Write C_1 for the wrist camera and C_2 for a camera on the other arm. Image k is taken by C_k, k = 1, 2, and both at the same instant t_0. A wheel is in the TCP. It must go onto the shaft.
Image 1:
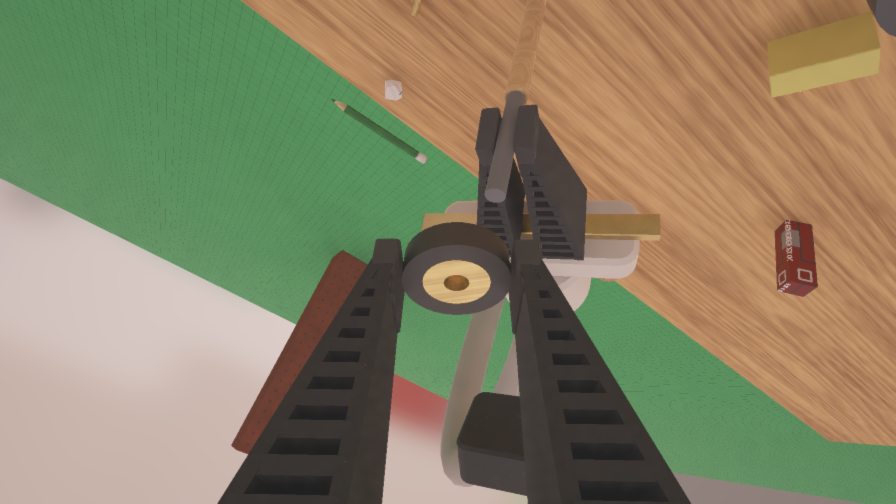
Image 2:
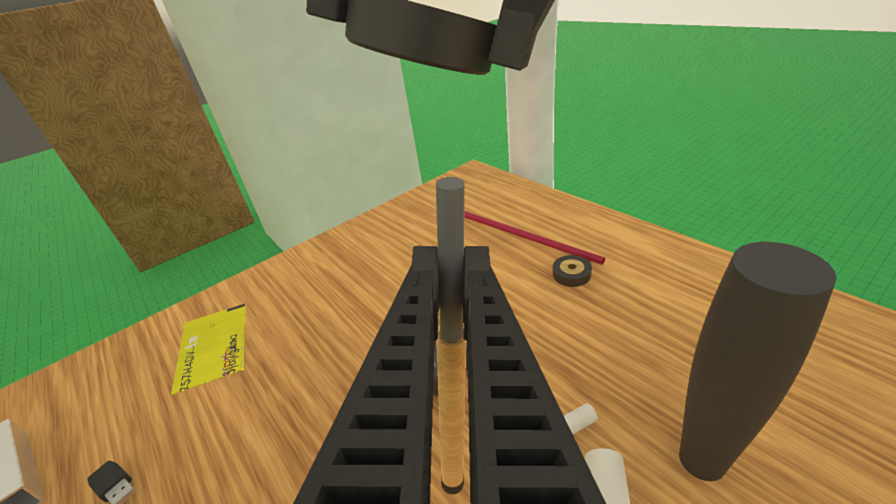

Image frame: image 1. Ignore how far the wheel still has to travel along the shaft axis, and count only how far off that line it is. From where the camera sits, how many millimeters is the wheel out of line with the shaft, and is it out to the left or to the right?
8 mm, to the left

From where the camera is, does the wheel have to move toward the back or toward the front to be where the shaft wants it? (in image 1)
back

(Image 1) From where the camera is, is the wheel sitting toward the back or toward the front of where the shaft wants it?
front

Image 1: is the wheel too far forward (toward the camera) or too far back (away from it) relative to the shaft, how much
too far forward, 1 mm

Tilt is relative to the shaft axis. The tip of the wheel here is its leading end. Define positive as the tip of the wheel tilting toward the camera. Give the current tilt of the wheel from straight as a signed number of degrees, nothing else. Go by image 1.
-11

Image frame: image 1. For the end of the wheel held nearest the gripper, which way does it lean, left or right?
right

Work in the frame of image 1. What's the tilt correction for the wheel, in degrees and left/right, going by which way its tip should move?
10° right
